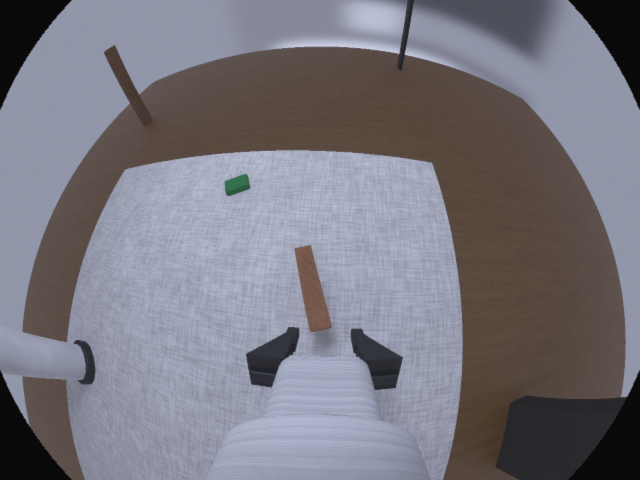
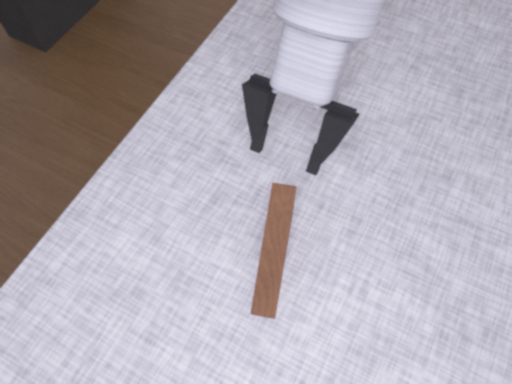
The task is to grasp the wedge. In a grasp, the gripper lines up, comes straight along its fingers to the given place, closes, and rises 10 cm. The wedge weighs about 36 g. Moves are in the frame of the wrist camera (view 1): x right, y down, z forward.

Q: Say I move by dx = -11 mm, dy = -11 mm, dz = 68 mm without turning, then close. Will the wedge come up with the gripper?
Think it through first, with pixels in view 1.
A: Open fingertips: (294, 297) and (332, 298)
Their height above the table: 20 mm
Way in: clear.
The fingers overlap it by 24 mm from their tips.
Width at the pads: 26 mm
Once gripped, the pads press on it about 10° from head-on.
Weight: about 36 g
Center of mass: (313, 297)
The pads can hold that.
Answer: Yes.

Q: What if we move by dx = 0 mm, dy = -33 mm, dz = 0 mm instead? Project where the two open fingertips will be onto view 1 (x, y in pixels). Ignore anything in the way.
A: (298, 293) and (351, 294)

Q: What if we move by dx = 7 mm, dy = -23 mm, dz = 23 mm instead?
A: (309, 298) and (355, 299)
